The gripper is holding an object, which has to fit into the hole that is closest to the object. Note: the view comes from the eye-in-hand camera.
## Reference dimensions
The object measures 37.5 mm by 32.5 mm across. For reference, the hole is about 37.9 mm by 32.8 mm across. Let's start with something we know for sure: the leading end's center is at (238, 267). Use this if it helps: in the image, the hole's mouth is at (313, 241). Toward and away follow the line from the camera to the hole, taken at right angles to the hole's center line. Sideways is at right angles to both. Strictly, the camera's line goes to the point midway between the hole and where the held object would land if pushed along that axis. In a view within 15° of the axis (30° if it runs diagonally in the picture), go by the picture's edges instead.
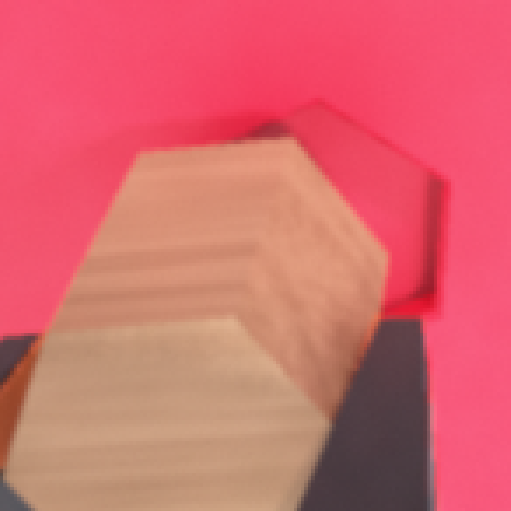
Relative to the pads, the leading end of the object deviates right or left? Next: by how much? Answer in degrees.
Left, 5 degrees
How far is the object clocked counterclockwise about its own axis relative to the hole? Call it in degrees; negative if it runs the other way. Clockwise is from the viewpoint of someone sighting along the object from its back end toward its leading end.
-20
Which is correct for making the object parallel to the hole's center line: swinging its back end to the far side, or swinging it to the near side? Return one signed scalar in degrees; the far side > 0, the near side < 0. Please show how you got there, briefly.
Leading end at (238, 267)
30 mm back along its center line: (194, 404)
If it were straight, that would be at (194, 403)
The difference has a component of 1.2 px to the far side
At about 7.8 px/mm, that's 1.2 / 7.8 = 0.2 mm
Its back end leans asin(0.2 / 30) = 0° that way
Answer: 0
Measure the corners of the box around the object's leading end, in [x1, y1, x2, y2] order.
[99, 139, 381, 383]
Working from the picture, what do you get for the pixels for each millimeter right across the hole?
7.7
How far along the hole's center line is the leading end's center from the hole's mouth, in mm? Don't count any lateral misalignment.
12.2 mm
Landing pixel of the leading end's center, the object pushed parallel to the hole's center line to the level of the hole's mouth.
(253, 222)
